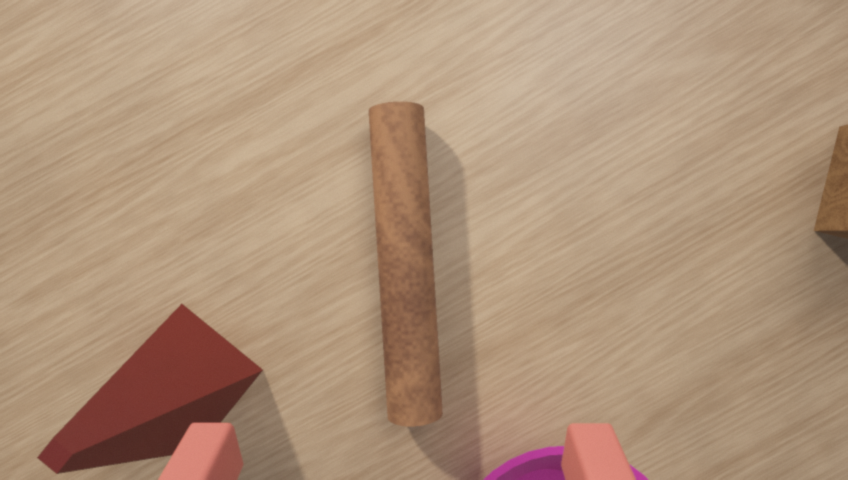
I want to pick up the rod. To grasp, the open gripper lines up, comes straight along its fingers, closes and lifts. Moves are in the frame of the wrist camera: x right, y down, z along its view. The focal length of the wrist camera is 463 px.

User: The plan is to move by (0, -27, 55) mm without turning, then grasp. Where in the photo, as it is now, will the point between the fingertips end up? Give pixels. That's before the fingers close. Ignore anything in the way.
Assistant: (406, 324)

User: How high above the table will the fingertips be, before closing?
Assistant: 25 mm

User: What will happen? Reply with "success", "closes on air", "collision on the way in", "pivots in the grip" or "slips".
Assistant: slips

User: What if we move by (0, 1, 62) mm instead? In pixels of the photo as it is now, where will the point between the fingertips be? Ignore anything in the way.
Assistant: (407, 385)

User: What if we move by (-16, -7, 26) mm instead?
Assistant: (359, 393)

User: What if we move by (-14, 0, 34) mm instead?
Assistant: (369, 405)
